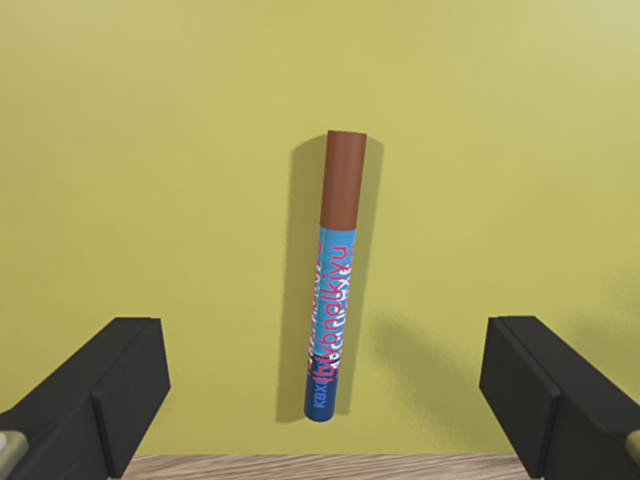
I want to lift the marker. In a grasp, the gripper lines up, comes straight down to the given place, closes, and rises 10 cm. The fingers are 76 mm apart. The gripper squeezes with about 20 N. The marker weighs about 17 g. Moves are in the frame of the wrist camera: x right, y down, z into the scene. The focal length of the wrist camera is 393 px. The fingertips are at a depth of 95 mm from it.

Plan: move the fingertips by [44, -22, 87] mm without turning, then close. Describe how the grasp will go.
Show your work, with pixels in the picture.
Open fingertips: [334, 252] and [499, 251]
Their height above the table: 3 mm
Way in: a finger hits the marker at [334, 274].
Answer: A finger hits the marker on the way in.
